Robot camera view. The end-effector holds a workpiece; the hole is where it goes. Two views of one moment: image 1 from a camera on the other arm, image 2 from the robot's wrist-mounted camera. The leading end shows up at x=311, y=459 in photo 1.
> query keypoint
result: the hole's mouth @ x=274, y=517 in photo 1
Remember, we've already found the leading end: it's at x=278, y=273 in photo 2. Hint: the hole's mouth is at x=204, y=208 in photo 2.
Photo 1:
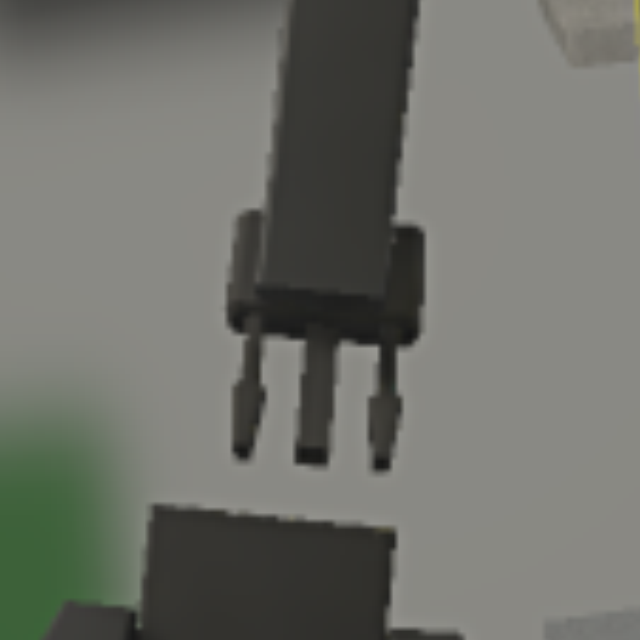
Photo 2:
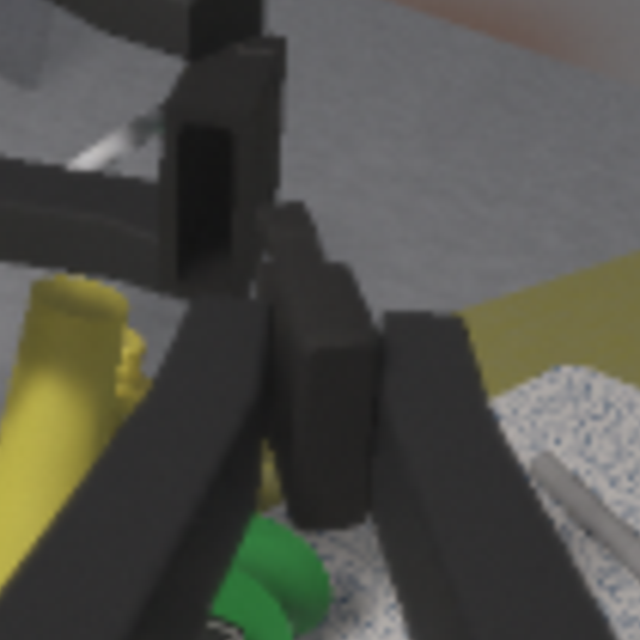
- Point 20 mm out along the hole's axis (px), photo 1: x=292, y=348
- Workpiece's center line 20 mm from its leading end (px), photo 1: x=323, y=317
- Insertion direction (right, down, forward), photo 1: [-0.10, 0.97, -0.24]
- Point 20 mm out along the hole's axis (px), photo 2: x=169, y=292
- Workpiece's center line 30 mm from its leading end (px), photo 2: x=329, y=421
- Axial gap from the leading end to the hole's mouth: 7.5 mm
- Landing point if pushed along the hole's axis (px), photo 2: x=287, y=243
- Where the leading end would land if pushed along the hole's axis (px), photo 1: x=305, y=518
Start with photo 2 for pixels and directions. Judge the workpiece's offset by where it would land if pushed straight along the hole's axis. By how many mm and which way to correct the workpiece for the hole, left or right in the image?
11.2 mm left
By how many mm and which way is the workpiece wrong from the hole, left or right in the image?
11.2 mm right
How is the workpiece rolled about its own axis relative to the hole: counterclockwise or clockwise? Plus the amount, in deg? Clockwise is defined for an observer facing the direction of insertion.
Counterclockwise, 1°
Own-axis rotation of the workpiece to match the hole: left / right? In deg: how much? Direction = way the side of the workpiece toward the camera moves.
Right, 1°
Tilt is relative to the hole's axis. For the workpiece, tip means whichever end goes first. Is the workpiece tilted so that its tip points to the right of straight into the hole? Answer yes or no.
no
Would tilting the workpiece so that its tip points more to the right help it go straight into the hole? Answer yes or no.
yes
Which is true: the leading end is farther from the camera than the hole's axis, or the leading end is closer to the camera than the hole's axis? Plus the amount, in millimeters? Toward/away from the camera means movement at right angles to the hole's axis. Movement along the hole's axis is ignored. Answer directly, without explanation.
Farther, 0.6 mm
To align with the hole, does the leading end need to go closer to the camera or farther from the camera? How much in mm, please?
Closer, 0.6 mm
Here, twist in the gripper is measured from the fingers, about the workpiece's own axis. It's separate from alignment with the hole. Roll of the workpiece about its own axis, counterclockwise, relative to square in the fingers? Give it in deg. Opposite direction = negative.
1
